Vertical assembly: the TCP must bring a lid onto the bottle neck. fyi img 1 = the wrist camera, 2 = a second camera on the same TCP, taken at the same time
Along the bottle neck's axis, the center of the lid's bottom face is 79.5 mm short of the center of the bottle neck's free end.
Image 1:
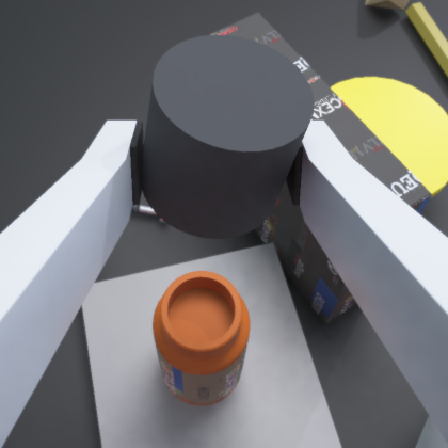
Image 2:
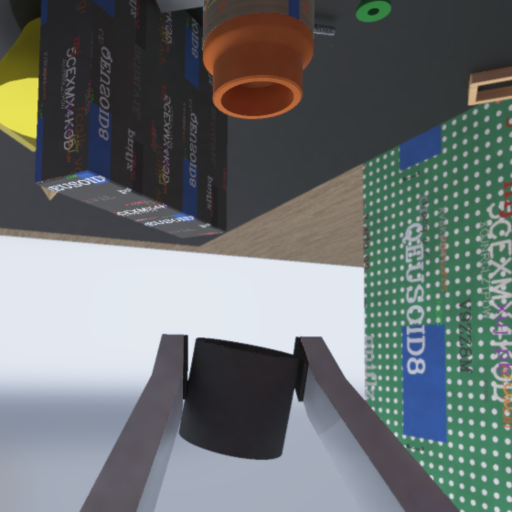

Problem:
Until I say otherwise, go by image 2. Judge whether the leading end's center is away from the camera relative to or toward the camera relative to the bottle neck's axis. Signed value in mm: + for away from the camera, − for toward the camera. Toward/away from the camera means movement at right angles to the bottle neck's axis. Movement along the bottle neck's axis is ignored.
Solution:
3.7

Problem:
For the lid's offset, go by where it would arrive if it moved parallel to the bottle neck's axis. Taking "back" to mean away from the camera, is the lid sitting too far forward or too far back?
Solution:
too far back

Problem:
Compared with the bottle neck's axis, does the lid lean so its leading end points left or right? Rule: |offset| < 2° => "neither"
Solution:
Right

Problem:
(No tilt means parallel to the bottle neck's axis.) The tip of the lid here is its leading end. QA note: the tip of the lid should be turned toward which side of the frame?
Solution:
Left

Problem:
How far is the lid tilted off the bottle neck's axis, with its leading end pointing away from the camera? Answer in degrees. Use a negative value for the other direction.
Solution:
-6

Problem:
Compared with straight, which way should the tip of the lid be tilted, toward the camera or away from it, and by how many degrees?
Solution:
Away from the camera, 6°
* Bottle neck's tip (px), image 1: (201, 309)
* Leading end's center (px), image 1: (209, 180)
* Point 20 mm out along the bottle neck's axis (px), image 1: (201, 287)
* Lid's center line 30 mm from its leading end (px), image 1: (233, 91)
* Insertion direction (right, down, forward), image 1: [0.00, 0.55, 0.83]
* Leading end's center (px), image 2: (247, 347)
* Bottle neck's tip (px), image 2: (257, 99)
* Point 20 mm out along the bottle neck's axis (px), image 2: (256, 160)
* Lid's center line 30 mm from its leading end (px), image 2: (230, 438)
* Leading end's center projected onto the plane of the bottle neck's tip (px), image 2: (249, 105)
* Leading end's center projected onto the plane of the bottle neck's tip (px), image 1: (207, 298)
